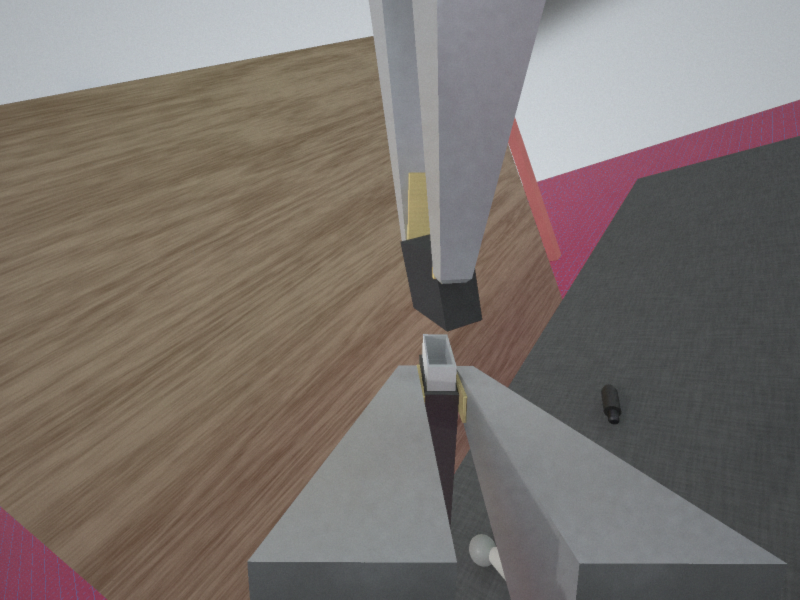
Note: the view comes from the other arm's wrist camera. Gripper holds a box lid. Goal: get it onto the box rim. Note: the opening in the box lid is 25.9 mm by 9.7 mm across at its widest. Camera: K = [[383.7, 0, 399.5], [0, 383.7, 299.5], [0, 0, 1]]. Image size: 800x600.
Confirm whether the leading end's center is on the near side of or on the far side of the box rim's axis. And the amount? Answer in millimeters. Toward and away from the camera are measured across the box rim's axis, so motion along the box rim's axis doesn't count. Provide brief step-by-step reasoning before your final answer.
Leading end at (444, 314), box rim at (438, 349)
Gap along the axis ≈ 12.7 mm
Pushed straight on, it lands at (443, 348)
Its miss has a component of 1.3 px to the far side
Scale that way ≈ 1.26 px/mm
Offset = 1.3 / 1.26 = 1.0 mm
=> 1.0 mm to the far side

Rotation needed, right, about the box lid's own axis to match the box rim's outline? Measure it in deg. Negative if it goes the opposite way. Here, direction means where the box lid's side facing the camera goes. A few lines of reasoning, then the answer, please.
Across its leading end, its midline runs from (428, 319) to (461, 308)
Matched to the box rim, that would run from (427, 317) to (462, 310)
So it's rolled about 19° right
=> -19

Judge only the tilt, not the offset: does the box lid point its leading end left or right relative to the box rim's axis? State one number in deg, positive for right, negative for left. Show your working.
Leading end at (444, 314)
10 mm back along its center line: (440, 286)
If it were straight, that would be at (446, 285)
The difference has a component of 6.2 px left
At about 3.05 px/mm, that's 6.2 / 3.05 = 2.0 mm
Its tail end leans asin(2.0 / 10) = 12° that way, so its leading end points right
=> 12

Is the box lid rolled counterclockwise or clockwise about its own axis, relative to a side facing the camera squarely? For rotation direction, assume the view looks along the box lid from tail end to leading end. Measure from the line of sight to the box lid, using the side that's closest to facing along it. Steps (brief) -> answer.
Across its leading end, its midline runs from (428, 319) to (461, 308)
Square to the camera, that would run from (427, 317) to (463, 310)
So it's rolled about 22° counterclockwise
=> counterclockwise

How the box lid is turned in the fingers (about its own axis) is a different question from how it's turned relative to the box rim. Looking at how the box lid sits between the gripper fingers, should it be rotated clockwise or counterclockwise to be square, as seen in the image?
Clockwise

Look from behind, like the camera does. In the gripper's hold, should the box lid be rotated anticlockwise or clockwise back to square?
It should be rotated clockwise by 7 degrees.

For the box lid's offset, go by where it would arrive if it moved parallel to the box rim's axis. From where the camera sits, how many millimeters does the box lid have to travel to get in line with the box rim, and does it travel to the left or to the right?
1.7 mm, to the left

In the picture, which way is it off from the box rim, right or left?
right
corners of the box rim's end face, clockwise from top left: (423, 334), (447, 334), (456, 367), (427, 366)
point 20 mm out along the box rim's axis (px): (440, 294)
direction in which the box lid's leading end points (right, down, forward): [0.20, 0.93, 0.30]
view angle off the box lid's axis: 69°
